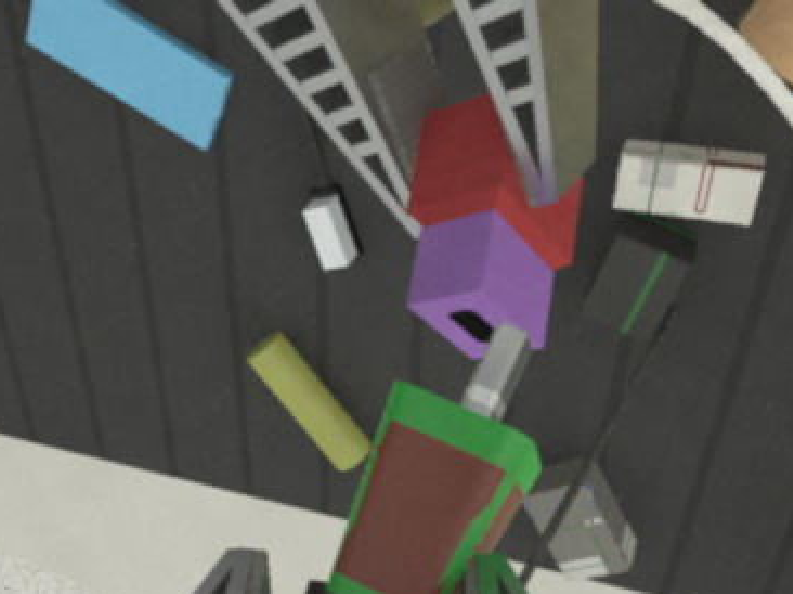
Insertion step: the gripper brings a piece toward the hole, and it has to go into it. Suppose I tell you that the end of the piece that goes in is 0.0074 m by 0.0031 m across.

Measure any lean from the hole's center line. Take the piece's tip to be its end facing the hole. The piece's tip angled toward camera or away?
toward

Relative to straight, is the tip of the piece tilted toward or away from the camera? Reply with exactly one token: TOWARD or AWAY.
TOWARD

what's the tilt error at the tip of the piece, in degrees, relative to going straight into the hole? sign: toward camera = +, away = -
+14°

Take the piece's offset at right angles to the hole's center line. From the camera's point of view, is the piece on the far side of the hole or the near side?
The near side

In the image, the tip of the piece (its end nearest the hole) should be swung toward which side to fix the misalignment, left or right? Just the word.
left

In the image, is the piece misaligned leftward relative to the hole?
No

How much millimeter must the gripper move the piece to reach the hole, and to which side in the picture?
4 mm to the left

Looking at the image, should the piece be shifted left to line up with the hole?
Yes
